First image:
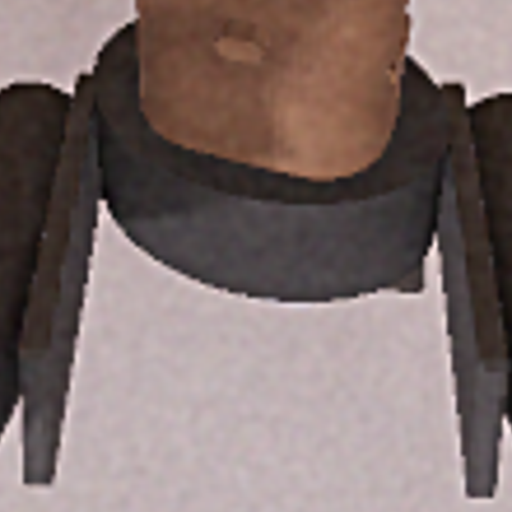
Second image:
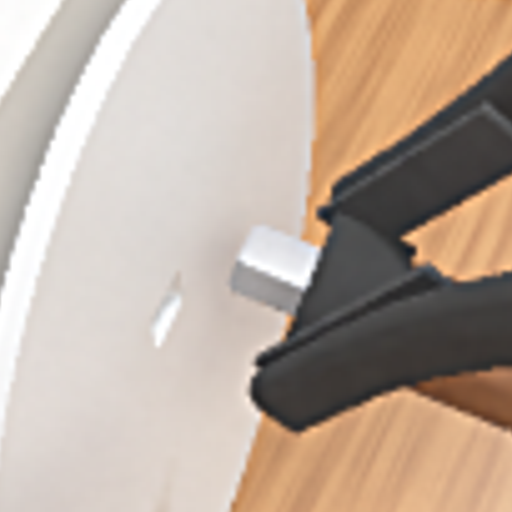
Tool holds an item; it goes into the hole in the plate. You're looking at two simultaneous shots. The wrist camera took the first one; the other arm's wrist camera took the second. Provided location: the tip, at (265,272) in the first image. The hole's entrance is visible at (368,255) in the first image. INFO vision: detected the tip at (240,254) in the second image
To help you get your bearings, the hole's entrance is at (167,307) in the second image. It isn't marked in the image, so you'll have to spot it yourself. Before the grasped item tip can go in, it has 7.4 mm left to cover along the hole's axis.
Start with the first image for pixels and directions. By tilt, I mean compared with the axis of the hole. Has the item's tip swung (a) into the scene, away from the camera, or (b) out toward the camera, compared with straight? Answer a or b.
b
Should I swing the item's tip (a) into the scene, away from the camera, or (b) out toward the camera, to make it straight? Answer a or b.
a
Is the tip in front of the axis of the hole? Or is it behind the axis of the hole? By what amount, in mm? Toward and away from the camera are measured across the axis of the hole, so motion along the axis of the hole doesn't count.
5.0 mm in front
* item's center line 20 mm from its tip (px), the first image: (269,106)
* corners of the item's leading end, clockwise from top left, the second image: (253,224), (243,251), (227,286), (237,258)
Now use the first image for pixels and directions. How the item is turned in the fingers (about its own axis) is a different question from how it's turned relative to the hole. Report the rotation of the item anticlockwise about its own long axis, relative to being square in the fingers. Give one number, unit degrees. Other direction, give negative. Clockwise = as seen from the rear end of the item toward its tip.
-16
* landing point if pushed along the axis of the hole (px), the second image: (187,242)
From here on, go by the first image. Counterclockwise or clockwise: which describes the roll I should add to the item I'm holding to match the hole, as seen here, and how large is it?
Counterclockwise, 16°.
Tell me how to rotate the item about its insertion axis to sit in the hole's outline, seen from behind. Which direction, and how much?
Counterclockwise, 16 degrees
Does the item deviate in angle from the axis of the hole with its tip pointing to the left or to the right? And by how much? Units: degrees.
3° right
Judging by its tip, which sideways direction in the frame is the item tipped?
Right
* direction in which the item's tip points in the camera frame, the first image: [-0.01, 0.73, 0.68]
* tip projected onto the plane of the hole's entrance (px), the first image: (263,301)
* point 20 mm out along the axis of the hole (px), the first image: (388,165)
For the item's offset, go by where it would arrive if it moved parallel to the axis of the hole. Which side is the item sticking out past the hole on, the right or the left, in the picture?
left
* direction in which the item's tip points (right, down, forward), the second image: [-0.92, -0.38, -0.01]
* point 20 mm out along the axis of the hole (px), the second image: (313,345)
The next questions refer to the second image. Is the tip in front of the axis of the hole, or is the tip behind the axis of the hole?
behind
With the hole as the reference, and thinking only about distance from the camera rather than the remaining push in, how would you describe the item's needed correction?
Closer to the camera
